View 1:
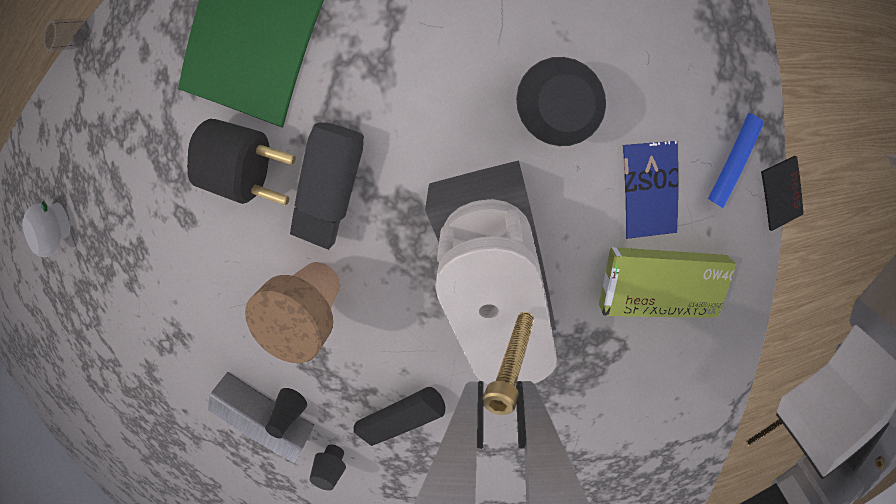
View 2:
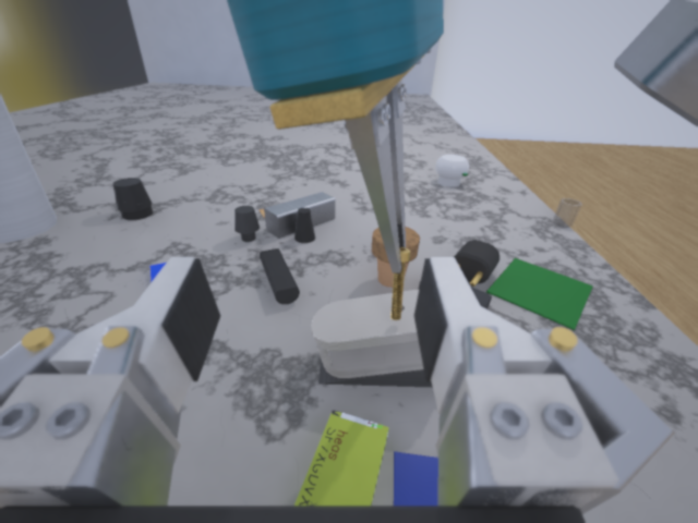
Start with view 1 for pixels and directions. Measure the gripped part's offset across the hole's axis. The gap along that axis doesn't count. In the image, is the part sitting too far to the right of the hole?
Yes
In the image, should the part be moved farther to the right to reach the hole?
No
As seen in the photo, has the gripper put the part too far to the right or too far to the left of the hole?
It has put it too far to the right.
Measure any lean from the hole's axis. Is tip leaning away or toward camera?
away
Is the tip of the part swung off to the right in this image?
Yes.
